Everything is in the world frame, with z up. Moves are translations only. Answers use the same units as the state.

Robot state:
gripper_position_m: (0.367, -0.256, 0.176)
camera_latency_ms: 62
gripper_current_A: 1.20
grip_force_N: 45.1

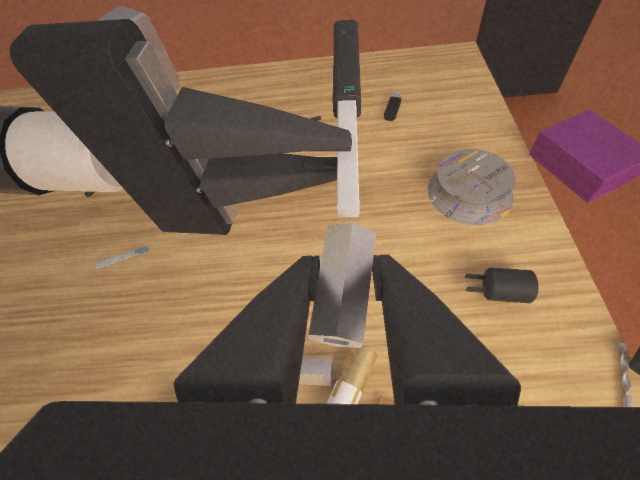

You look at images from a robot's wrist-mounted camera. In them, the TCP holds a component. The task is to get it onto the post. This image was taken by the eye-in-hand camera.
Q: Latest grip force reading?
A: 45.1 N
